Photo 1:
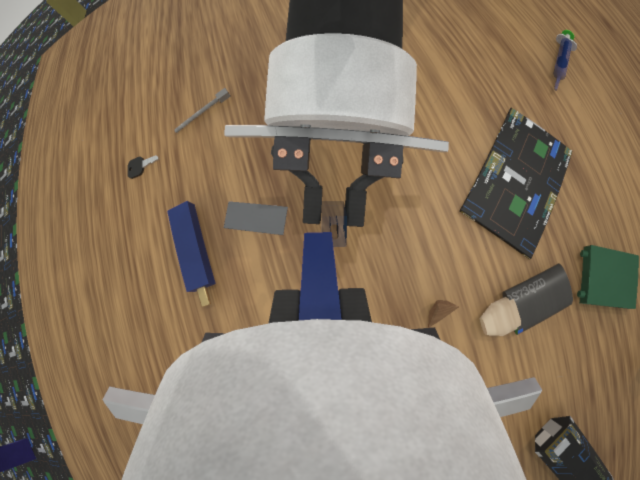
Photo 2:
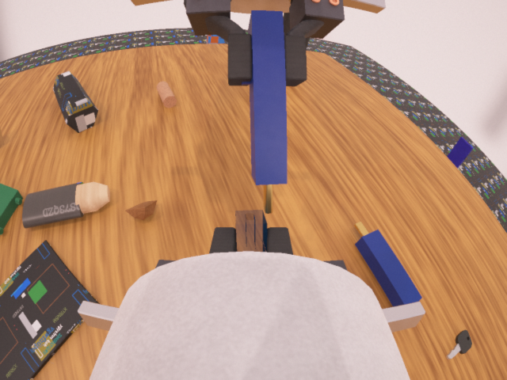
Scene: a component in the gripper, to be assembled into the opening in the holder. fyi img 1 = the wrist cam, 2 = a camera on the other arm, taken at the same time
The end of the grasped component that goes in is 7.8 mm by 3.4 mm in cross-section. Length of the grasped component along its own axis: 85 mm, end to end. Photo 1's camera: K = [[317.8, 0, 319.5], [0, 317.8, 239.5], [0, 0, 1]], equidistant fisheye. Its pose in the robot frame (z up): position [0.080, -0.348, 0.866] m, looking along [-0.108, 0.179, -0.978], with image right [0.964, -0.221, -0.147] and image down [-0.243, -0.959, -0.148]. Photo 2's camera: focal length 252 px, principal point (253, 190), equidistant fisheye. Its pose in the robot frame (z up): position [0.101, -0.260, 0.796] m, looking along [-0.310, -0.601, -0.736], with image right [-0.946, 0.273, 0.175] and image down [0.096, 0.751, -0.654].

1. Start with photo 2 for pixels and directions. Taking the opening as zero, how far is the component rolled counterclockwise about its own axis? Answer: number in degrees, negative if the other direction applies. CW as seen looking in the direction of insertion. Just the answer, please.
+1
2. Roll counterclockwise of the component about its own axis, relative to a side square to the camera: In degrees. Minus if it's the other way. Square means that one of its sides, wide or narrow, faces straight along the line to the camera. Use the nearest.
+8
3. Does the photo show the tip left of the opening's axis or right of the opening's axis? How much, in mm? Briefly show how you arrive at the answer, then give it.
Tip at (268, 210), opening at (250, 216)
Gap along the axis ≈ 1.1 mm
Pushed straight in, it lands at (268, 213)
Its miss has a component of 18.0 px right
Scale that way ≈ 2.27 px/mm
Offset = 18.0 / 2.27 = 7.9 mm
Answer: 7.9 mm right
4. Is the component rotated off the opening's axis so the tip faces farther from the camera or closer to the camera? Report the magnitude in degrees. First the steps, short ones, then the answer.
If it were straight, the component would be seen about 71° from end-on
It's seen about 71° from end-on
Its tail end leans 71 - 71 = 0°
Answer: 0°
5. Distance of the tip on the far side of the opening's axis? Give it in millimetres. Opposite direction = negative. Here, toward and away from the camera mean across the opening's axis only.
+4.2
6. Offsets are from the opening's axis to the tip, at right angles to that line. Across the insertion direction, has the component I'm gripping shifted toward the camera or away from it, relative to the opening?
It has shifted away from the camera.
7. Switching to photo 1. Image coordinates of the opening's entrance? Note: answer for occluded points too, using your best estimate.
(334, 231)
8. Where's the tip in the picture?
(318, 239)
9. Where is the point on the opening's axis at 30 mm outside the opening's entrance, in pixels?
(337, 261)
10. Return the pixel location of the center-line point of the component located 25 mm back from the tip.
(318, 264)
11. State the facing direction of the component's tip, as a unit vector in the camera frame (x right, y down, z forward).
[-0.02, -0.45, 0.89]
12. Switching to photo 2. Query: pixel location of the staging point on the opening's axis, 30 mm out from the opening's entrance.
(248, 146)
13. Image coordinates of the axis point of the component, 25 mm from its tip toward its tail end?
(267, 154)
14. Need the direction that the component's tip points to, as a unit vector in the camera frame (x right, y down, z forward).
[0.02, 0.97, 0.24]
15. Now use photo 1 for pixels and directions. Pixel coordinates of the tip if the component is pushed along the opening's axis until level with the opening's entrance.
(318, 238)
